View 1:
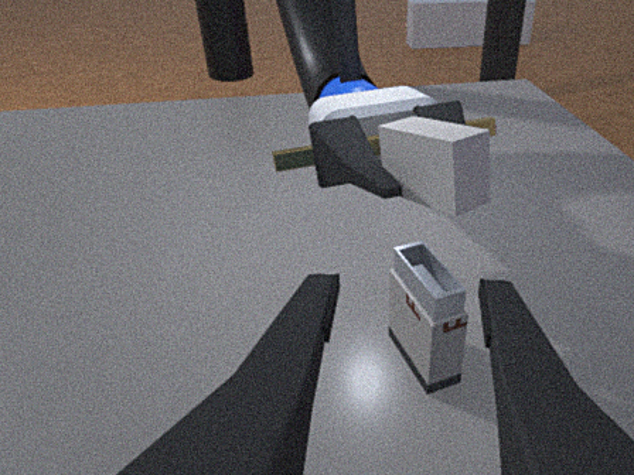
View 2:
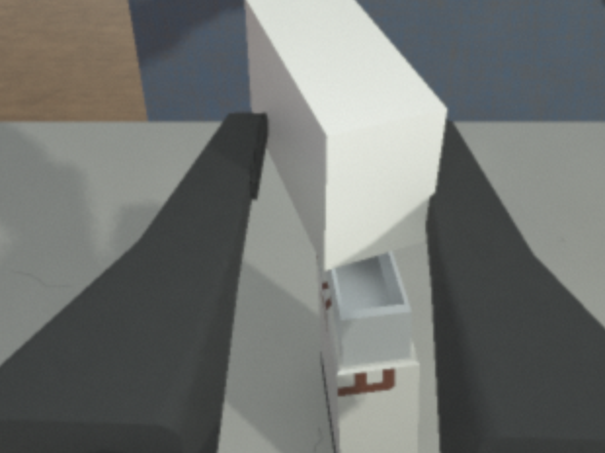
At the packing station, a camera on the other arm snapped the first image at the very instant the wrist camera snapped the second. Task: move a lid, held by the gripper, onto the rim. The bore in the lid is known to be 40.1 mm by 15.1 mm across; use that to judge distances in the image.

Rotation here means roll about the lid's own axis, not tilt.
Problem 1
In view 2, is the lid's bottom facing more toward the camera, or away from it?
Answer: away
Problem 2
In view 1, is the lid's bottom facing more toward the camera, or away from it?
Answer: away
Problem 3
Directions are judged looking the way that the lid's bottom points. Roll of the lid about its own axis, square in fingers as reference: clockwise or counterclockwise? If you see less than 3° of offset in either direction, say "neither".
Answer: counterclockwise
